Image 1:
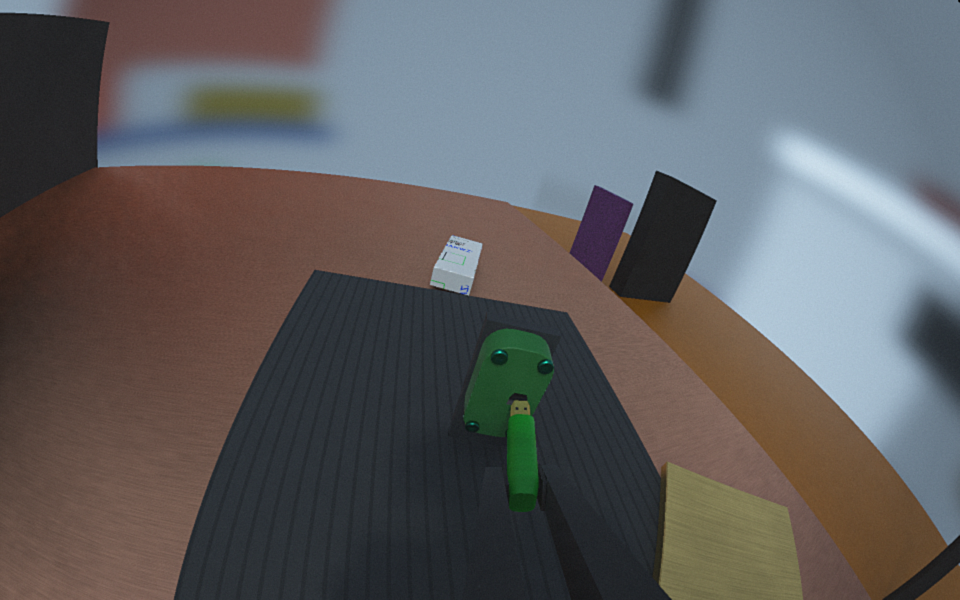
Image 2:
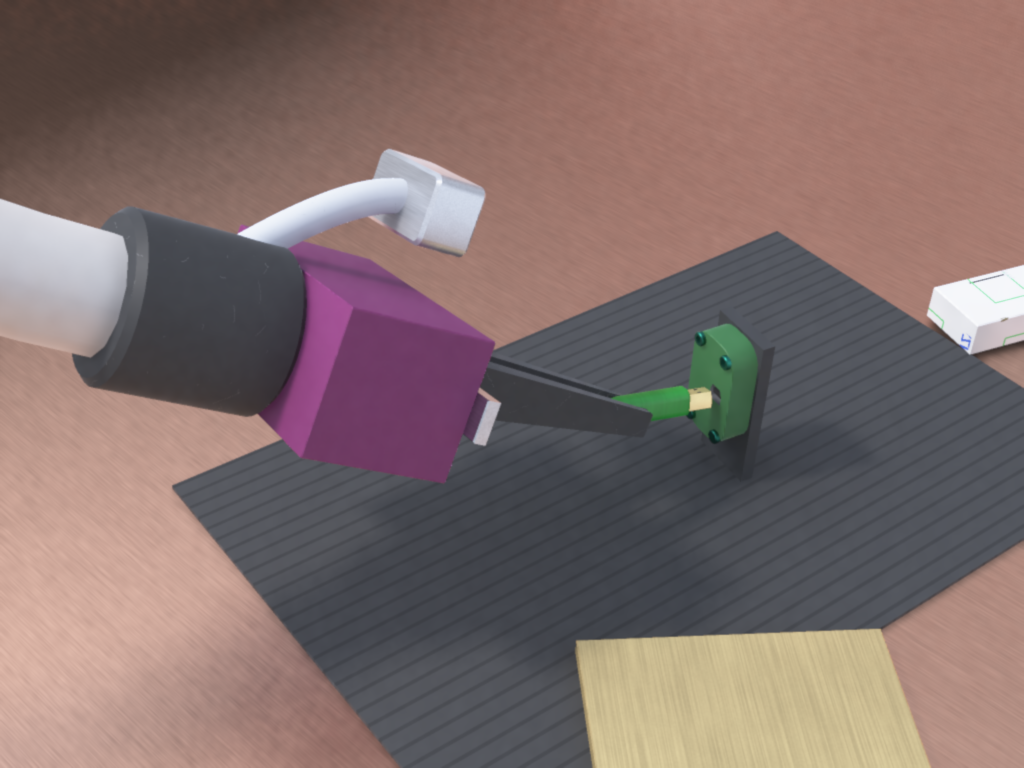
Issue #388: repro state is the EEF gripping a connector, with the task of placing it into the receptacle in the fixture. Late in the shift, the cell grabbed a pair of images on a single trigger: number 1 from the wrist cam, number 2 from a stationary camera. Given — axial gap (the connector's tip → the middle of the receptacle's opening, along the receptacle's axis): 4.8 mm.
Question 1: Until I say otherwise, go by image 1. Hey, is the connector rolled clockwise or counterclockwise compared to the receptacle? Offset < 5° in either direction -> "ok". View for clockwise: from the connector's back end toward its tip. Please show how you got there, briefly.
Across its tip, its midline runs from (511, 406) to (529, 407)
Matched to the receptacle, that would run from (511, 404) to (528, 409)
So it's rolled about 15° counterclockwise
Final answer: Counterclockwise
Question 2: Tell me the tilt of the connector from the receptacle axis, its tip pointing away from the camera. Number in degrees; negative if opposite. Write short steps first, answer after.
Tip at (520, 407)
50 mm back along its center line: (522, 499)
If it were straight, that would be at (530, 508)
The difference has a component of 8.7 px closer to the camera
At about 1.36 px/mm, that's 8.7 / 1.36 = 6.4 mm
Its back end leans asin(6.4 / 50) = 7° that way, so its tip points farther from the camera
Final answer: 7
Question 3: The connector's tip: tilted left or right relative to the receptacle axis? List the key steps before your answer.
Tip at (520, 407)
50 mm back along its center line: (522, 499)
If it were straight, that would be at (530, 508)
The difference has a component of 6.6 px left
At about 3.03 px/mm, that's 6.6 / 3.03 = 2.2 mm
Its back end leans asin(2.2 / 50) = 3° that way, so its tip points right
Final answer: Right
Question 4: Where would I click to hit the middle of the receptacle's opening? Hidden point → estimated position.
(517, 399)
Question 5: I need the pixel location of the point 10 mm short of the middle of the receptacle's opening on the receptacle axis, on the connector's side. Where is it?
(519, 416)
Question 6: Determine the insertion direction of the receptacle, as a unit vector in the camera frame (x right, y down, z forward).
[0.02, -0.48, 0.88]
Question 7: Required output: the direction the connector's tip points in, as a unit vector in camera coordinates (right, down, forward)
[0.08, -0.37, 0.93]
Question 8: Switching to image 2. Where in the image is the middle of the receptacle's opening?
(715, 393)
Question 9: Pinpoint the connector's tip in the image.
(707, 396)
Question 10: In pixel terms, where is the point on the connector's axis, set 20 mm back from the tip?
(669, 403)
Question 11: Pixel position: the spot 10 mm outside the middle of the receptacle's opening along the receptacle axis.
(697, 400)
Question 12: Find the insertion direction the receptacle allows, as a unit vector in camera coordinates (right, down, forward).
[0.88, -0.27, 0.39]
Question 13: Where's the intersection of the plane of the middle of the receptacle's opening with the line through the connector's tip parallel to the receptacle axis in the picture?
(716, 393)
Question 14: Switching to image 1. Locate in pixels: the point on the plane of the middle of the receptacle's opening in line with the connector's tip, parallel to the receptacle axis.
(519, 399)
